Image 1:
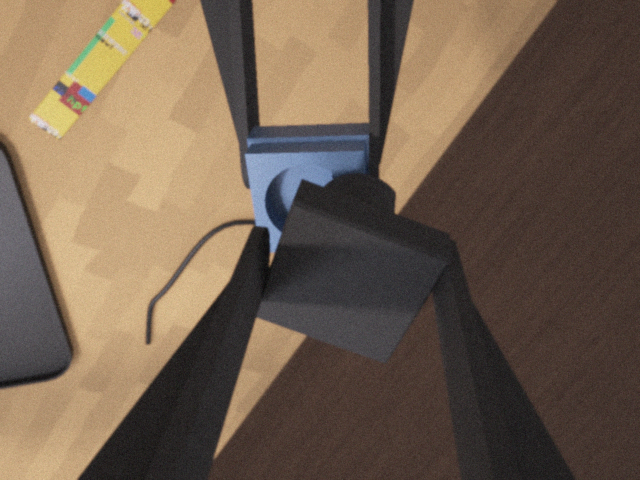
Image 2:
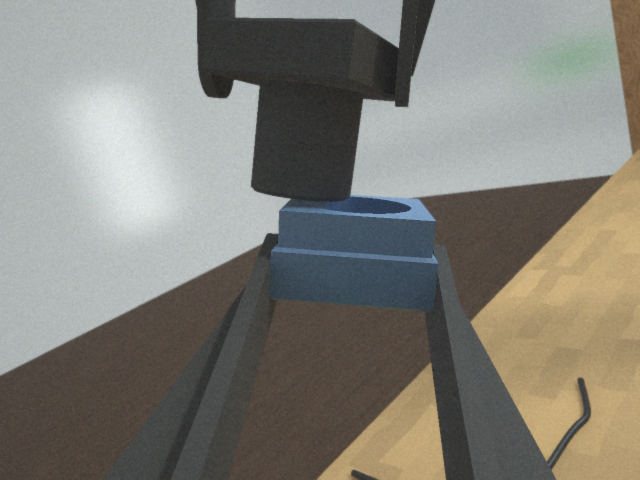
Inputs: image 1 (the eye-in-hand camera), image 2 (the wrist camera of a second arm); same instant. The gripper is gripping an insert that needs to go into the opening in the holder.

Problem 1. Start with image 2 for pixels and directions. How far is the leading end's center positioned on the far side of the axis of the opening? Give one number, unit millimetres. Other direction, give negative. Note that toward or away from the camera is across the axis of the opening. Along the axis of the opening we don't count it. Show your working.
Image 2: leading end at [298, 193], opening at [357, 204]
Image 1: leading end at [358, 211], opening at [308, 205]
Let g be the gap along the axis, d the offset away from image 2's camera, and s the offset to the right in image 2
s ≈ -17.4 mm
In image 2 it looks 2.1 mm out along the axis: 0.99 g + 0.15 d + 0.01 s = 2.1
In image 1 it looks -2.0 mm out along the axis: 0.49 g + 0.82 d + 0.29 s = -2.0
Solving: g = 1.9 mm, d = 2.6 mm
Answer: 2.6
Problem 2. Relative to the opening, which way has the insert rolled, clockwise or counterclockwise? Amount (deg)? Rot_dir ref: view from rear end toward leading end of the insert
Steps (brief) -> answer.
Across its leading end, its midline runs from [268, 187] to [331, 199]
Matched to the opening, that would run from [263, 188] to [334, 197]
So it's rolled about 22° clockwise
Answer: clockwise, 22°
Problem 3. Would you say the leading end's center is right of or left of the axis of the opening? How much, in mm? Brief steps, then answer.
Leading end at [298, 193], opening at [357, 204]
Gap along the axis ≈ 1.9 mm
Pushed straight in, it lands at [298, 199]
Its miss has a component of 59.1 px left
Scale that way ≈ 3.39 px/mm
Offset = 59.1 / 3.39 = 17.4 mm
Answer: left, 17.4 mm
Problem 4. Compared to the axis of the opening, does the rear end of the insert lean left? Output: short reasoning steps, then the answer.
Leading end at [298, 193]
30 mm back along its center line: [310, 88]
If it were straight, that would be at [303, 87]
The difference has a component of 6.8 px right
At about 3.52 px/mm, that's 6.8 / 3.52 = 1.9 mm
Its rear end leans asin(1.9 / 30) = 4° that way, so its leading end points left
Answer: no
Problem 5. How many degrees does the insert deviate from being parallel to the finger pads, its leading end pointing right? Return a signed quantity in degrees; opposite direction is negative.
-4
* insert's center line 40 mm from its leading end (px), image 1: [345, 283]
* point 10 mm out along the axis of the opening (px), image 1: [304, 219]
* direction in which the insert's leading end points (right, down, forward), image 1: [0.15, -0.55, 0.82]
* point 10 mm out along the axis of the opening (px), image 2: [360, 169]
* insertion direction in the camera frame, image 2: [-0.05, 0.97, 0.23]
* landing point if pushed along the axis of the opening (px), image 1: [358, 209]
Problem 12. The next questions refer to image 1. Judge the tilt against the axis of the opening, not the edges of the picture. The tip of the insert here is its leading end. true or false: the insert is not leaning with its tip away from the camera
true
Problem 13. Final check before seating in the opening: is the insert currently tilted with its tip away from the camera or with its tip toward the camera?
It is tilted with its tip 2° toward the camera.
